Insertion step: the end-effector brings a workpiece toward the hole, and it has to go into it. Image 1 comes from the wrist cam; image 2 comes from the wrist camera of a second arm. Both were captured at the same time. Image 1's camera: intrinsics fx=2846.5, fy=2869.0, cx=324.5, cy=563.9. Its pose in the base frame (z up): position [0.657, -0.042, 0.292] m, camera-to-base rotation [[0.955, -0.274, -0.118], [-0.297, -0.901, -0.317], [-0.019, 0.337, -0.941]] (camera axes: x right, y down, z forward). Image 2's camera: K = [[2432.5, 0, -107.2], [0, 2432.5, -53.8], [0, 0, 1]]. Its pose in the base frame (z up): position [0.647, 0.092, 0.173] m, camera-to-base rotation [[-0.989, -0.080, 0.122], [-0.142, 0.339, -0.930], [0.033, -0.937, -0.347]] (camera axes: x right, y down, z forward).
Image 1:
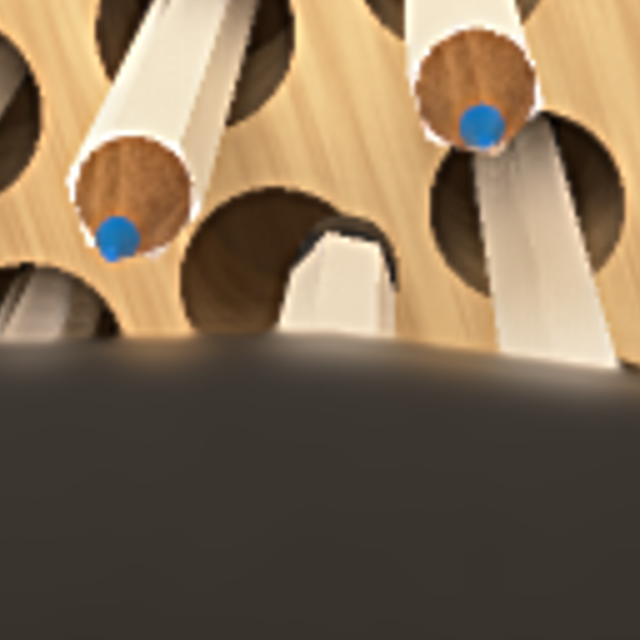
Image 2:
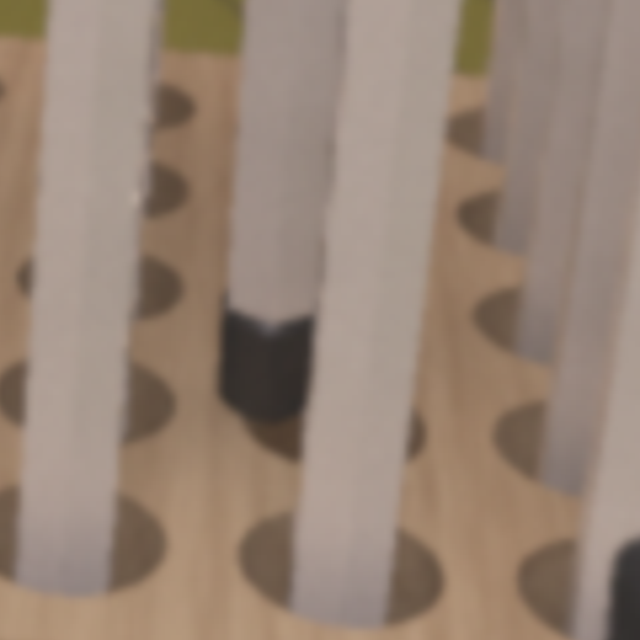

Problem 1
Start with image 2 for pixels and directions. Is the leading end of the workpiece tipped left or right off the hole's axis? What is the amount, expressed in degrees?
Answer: Right, 1 degree
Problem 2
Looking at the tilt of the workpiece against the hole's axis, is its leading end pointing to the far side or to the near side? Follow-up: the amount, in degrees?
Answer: Far side, 6 degrees
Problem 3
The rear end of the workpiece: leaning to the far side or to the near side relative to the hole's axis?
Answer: Near side
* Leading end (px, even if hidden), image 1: (346, 264)
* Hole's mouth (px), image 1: (276, 283)
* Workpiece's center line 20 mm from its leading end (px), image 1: (341, 302)
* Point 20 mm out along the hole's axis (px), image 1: (267, 348)
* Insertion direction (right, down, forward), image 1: [0.02, -0.34, 0.94]
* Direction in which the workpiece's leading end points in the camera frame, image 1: [0.02, -0.24, 0.97]
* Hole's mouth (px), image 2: (333, 422)
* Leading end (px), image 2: (263, 401)
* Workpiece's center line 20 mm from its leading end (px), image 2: (278, 202)
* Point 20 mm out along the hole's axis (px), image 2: (356, 214)
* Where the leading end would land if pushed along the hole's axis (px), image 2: (262, 416)
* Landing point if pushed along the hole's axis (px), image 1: (346, 260)
